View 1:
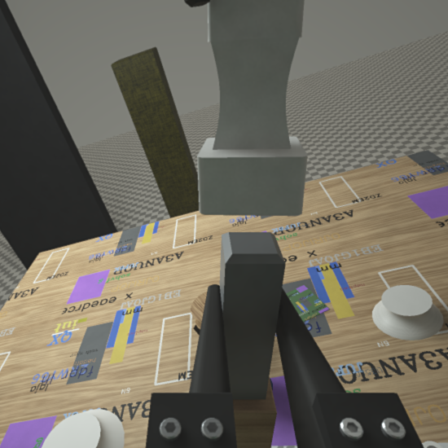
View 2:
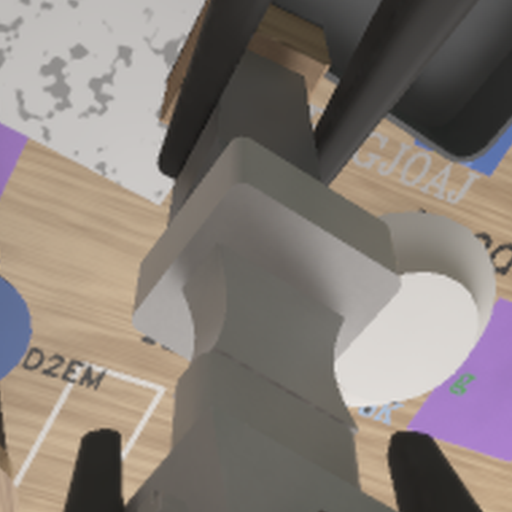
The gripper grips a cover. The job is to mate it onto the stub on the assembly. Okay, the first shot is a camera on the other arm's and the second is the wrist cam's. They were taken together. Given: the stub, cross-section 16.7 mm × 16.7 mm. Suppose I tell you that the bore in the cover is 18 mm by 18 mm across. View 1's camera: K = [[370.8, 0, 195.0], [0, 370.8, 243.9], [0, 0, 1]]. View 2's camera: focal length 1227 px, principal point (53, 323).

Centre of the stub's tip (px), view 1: (252, 242)
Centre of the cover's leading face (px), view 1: (249, 198)
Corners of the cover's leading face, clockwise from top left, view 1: (208, 185), (292, 185), (303, 216), (198, 215)
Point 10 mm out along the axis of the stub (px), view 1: (254, 211)
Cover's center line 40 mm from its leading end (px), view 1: (254, 26)
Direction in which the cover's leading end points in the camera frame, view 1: [0.04, 0.90, 0.44]
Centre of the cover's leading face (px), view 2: (261, 249)
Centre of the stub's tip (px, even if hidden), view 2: (242, 214)
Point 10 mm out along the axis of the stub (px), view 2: (242, 241)
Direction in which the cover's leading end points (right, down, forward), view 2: [0.13, -0.53, 0.84]
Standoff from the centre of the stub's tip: 14.6 mm
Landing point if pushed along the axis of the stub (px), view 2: (260, 209)
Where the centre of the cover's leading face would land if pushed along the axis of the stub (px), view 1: (246, 245)

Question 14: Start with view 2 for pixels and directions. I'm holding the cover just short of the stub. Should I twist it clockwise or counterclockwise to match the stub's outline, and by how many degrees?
Counterclockwise, 7 degrees.

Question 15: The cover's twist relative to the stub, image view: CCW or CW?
CW

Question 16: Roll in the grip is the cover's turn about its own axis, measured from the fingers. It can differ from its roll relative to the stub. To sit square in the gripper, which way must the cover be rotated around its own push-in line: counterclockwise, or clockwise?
It must be rotated counterclockwise, by 31 degrees.

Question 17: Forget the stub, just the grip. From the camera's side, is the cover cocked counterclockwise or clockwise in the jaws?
clockwise

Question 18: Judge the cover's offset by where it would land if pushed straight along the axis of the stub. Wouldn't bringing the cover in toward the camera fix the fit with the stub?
No

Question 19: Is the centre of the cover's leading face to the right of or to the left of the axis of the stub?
Right

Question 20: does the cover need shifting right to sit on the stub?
no

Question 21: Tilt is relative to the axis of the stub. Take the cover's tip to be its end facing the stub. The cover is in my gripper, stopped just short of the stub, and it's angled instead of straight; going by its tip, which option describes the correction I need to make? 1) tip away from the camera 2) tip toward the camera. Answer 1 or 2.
1

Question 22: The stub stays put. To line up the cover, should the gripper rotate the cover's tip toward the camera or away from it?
Rotate the tip 5° away from the camera.

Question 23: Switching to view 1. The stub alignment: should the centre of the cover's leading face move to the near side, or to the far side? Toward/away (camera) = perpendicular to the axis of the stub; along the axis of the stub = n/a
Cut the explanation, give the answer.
Far side

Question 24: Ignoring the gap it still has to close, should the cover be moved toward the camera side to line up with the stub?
No
